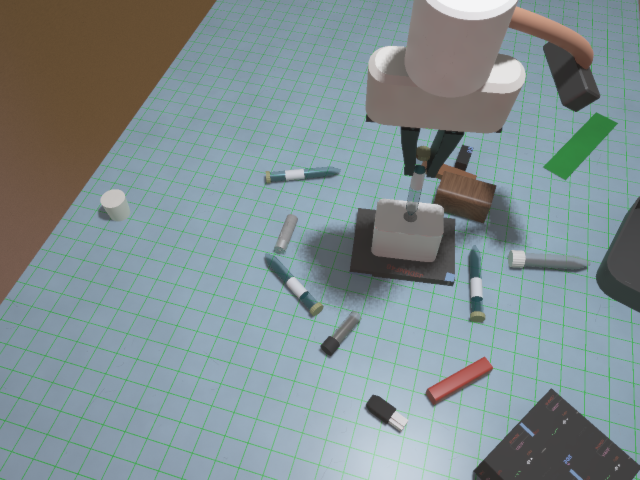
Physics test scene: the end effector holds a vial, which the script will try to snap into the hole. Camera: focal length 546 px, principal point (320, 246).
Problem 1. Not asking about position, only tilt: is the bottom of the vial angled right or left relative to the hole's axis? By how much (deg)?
0°
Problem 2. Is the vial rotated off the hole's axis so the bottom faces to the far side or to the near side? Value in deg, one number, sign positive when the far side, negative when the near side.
0
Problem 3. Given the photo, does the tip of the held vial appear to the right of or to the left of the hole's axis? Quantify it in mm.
0.4 mm left
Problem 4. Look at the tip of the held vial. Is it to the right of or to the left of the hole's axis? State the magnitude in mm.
0.4 mm left
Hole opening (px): (410, 216)
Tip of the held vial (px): (410, 214)
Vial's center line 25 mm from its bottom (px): (413, 200)
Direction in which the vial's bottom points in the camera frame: [0.00, 0.58, 0.82]
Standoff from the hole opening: 3.8 mm
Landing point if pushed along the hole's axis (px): (409, 216)
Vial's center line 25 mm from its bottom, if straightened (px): (413, 200)
